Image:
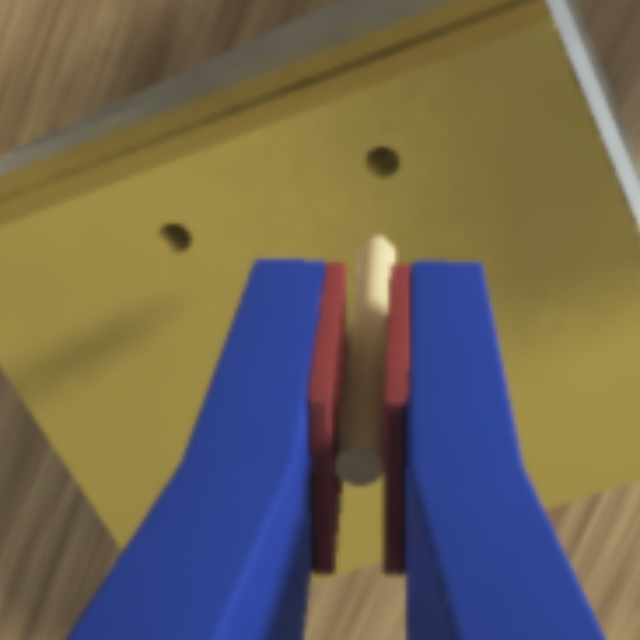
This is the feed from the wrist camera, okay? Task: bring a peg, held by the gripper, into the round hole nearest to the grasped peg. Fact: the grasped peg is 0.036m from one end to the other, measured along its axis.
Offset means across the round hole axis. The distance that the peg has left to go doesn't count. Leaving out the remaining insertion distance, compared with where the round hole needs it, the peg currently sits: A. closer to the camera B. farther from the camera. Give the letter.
B

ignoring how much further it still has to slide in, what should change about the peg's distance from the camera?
make it closer
